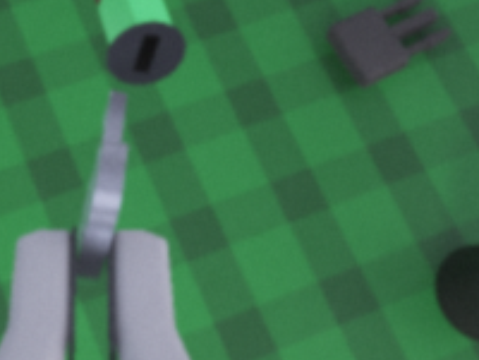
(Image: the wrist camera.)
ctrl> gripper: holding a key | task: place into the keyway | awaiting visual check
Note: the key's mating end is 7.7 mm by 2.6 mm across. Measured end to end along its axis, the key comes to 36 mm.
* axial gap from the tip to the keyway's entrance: 4 mm

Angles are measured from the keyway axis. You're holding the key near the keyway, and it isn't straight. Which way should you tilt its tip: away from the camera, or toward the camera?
toward

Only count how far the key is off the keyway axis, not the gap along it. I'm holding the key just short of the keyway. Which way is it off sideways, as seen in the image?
Left.
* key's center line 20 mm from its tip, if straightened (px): (142, 187)
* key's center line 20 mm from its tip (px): (104, 177)

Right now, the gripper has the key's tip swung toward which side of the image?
Right

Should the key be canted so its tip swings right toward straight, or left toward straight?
Left

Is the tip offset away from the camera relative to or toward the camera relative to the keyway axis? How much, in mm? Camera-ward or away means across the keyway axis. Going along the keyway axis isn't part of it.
4 mm away
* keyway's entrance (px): (146, 53)
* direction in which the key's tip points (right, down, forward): [0.07, -0.65, 0.76]
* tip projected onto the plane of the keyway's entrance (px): (111, 85)

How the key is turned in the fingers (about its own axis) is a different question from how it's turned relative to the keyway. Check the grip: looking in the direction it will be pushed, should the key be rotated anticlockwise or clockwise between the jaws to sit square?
It should be rotated anticlockwise between the jaws.

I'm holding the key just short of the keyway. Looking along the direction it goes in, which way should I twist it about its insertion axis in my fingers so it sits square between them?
Counterclockwise
